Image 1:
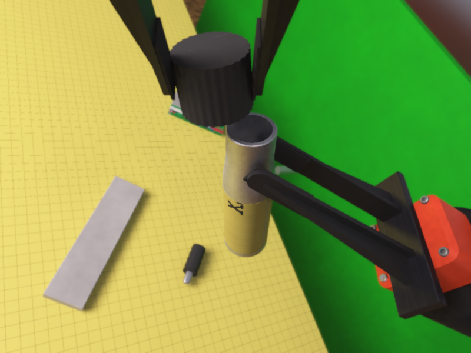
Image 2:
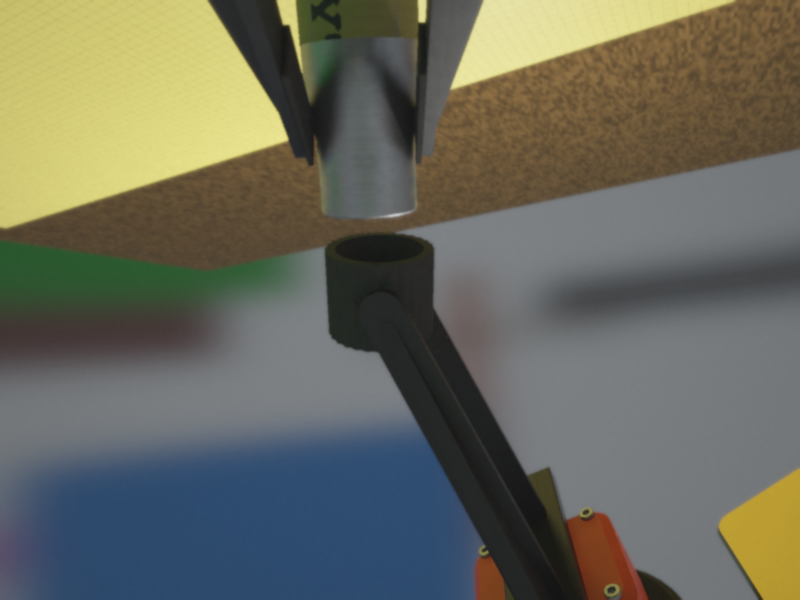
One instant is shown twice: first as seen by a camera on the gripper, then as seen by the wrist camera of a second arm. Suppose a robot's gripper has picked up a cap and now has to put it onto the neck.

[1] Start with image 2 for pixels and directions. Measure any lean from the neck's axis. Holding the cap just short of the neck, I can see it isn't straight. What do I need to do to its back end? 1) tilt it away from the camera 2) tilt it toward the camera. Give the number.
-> 2
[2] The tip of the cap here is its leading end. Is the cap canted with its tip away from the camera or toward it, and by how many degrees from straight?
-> Tip toward the camera, 5°
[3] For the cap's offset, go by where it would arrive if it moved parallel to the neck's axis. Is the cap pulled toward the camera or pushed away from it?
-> pushed
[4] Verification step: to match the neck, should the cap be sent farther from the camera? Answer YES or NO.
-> NO
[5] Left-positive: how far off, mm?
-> -2 mm
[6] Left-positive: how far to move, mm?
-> 2 mm
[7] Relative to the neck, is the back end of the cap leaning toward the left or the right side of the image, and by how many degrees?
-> Toward the left side, 2 degrees
